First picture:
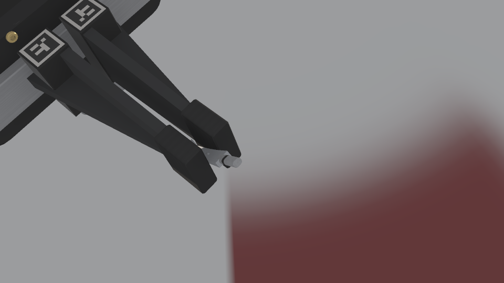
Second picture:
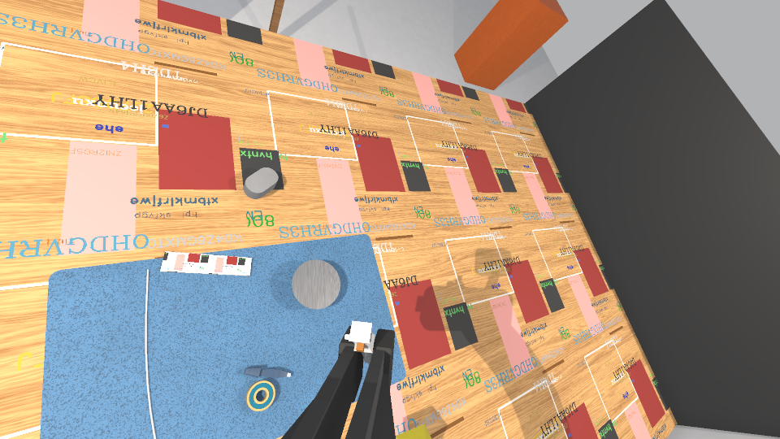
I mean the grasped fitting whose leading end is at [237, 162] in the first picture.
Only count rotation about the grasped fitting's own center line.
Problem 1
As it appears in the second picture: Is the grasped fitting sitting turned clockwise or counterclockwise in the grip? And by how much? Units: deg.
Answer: 0°
